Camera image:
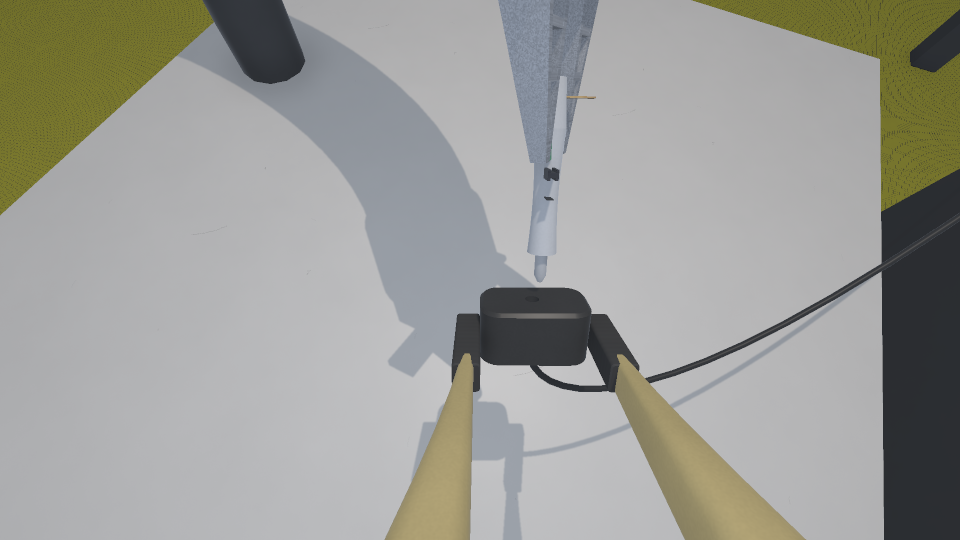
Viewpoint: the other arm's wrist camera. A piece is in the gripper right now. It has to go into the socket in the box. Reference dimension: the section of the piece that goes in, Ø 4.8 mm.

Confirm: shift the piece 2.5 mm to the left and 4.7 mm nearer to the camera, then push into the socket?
No. Swing the piece's rear end 4° nearer to the camera, pivoting on its tip. Then make that move, and guide it straight in.
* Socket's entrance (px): [532, 299]
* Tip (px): [539, 281]
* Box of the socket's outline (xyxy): [525, 296, 539, 302]
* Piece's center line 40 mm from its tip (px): [546, 180]
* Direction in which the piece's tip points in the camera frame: [-0.02, 0.95, 0.32]
